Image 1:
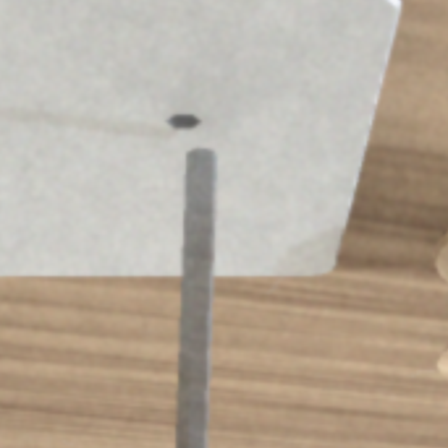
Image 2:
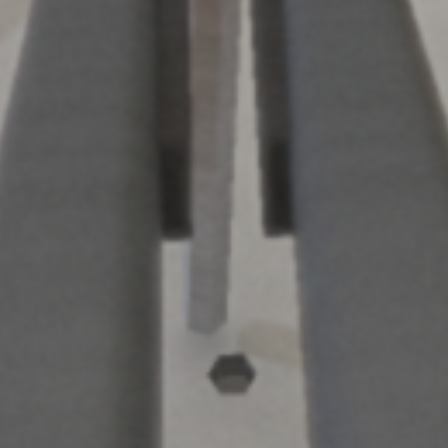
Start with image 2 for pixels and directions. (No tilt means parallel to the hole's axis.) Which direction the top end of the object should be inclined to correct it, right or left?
It should be inclined to the left.
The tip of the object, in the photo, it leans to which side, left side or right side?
left
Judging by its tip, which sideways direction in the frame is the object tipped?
Left
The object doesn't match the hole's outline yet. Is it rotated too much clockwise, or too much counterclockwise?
It's rotated too much clockwise.
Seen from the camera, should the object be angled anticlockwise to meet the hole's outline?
Yes
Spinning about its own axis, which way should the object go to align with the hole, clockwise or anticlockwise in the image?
It should go anticlockwise.
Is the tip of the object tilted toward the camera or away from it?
away
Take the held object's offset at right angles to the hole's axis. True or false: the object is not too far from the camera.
False
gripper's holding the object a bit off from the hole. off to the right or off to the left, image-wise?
to the left
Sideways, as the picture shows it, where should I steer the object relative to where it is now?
Further right
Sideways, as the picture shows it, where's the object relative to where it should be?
Too far left
